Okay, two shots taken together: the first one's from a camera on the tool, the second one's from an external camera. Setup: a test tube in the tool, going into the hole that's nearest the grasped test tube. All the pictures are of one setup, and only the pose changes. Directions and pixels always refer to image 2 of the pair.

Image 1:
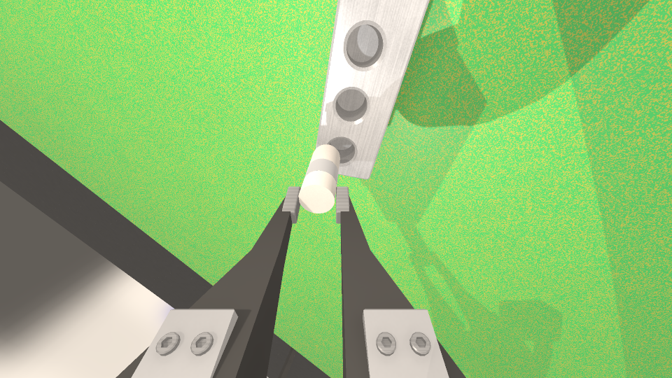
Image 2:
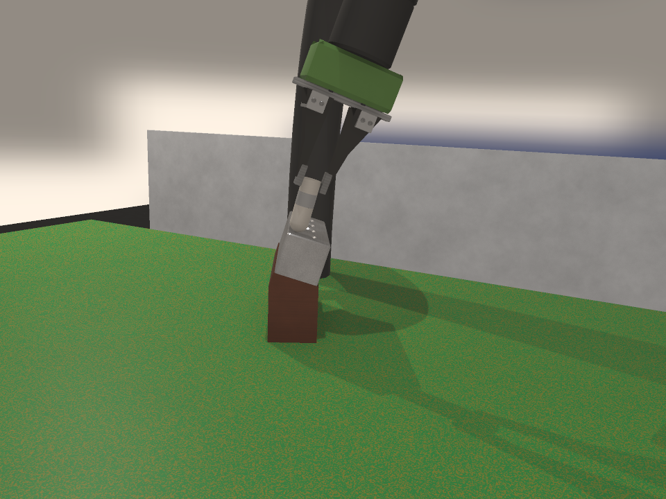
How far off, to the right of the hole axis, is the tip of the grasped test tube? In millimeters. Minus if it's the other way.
-9.4

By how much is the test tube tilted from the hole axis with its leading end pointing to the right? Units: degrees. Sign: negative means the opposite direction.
2

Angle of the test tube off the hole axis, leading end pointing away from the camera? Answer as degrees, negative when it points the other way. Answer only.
0

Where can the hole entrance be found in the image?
(305, 234)

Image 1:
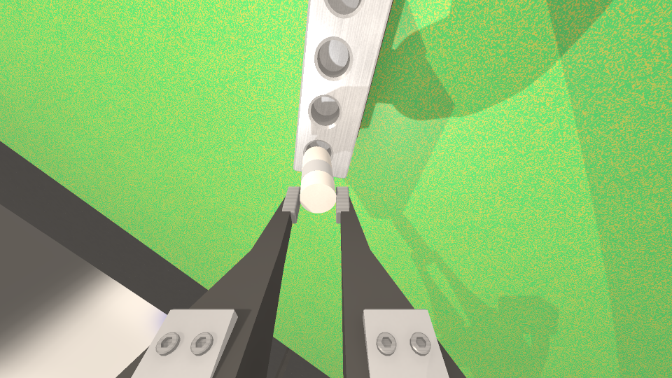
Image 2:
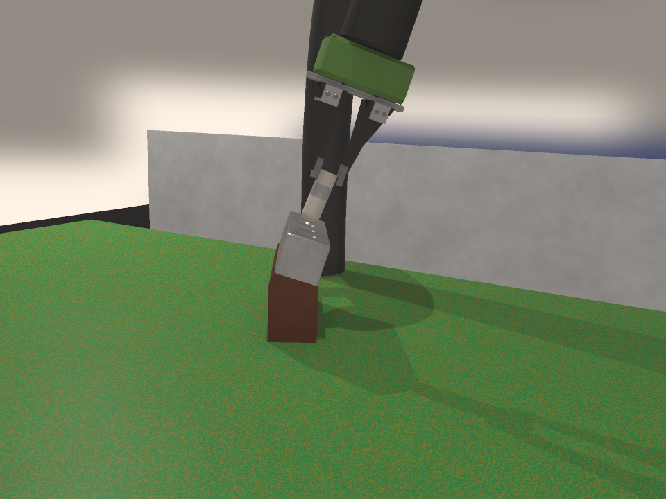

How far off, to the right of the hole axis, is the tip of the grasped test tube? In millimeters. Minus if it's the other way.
-1.7

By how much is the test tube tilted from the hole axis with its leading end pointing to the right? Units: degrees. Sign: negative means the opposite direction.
-4

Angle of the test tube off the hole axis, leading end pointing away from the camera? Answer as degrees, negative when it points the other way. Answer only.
-4

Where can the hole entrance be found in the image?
(305, 234)

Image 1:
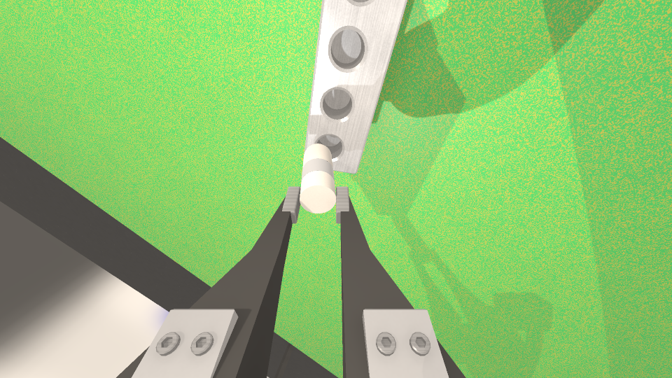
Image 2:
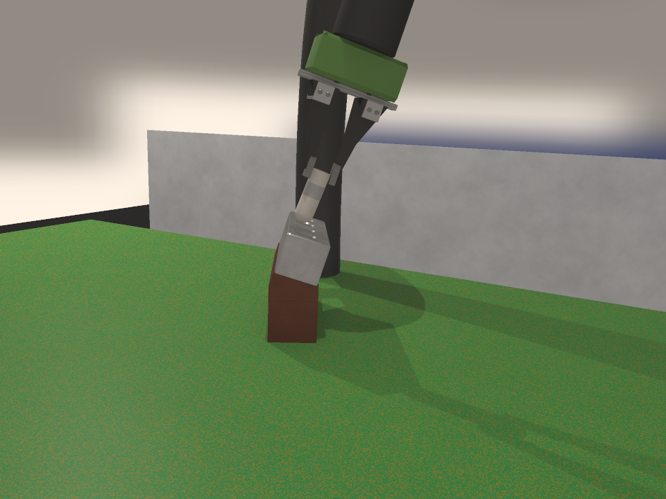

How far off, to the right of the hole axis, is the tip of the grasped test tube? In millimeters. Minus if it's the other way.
-8.5

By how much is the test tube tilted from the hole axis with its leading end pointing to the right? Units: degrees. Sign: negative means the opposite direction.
-4

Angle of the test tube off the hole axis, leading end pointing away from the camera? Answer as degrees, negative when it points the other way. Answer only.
-1

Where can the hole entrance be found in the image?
(305, 234)

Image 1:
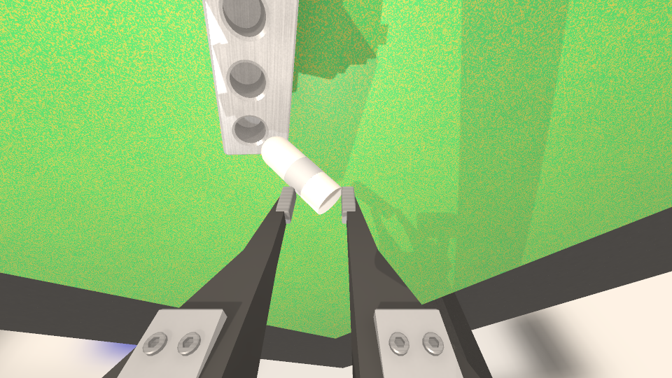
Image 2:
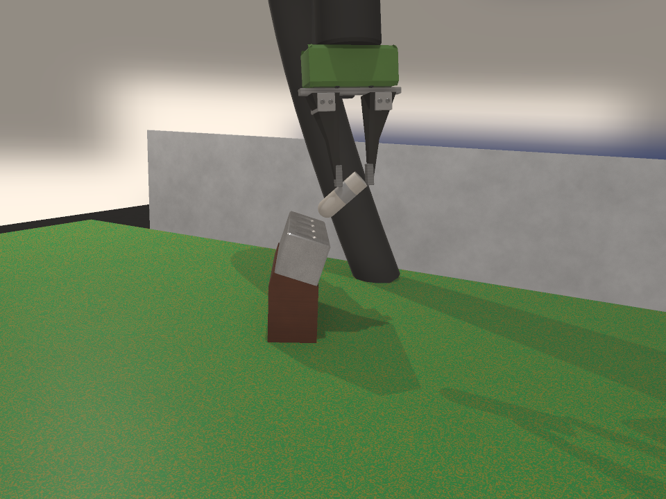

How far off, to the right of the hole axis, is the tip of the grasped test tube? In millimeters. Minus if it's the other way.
7.9

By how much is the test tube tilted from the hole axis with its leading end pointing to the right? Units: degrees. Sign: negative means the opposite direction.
-29

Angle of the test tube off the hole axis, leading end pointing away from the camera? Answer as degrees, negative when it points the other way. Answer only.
5

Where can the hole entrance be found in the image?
(305, 234)

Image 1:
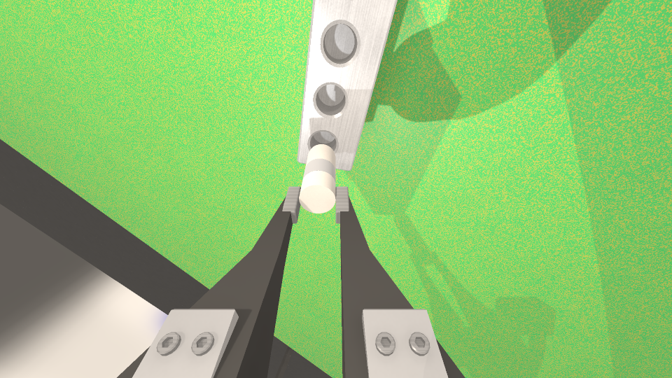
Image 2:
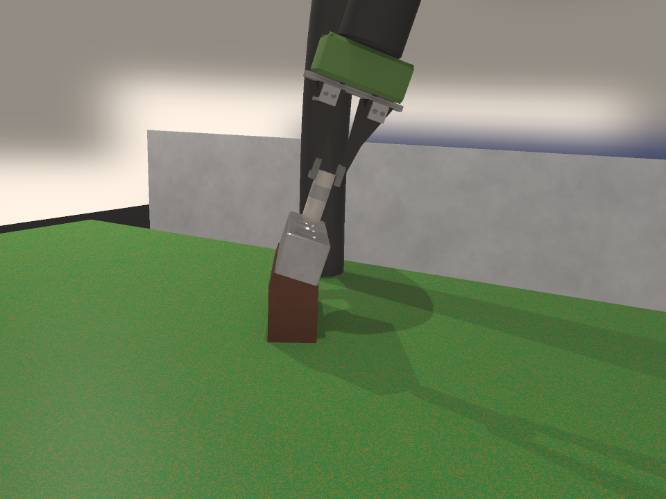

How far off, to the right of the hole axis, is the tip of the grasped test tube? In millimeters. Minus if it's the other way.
0.0

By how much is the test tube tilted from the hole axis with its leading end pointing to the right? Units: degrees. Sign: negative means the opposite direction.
0

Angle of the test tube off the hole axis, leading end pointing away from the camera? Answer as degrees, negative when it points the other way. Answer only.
0

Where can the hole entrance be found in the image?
(305, 234)

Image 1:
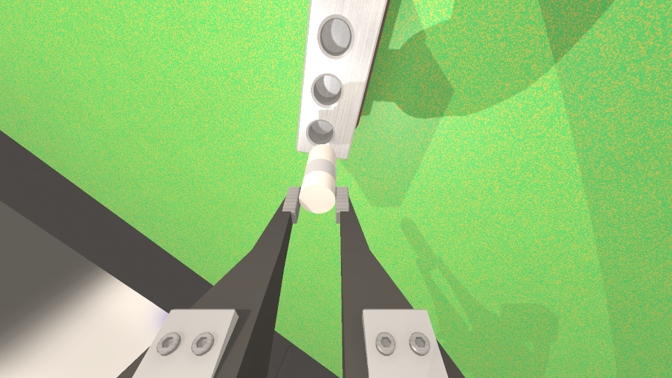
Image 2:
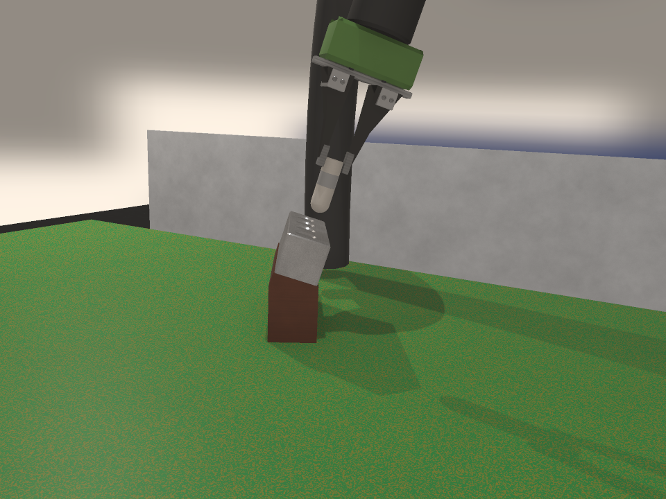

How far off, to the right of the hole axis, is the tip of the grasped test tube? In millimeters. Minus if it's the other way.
4.1

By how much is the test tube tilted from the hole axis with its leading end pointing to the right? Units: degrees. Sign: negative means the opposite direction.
1

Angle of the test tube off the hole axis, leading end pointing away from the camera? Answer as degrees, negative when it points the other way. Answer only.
0

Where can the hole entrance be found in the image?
(305, 234)
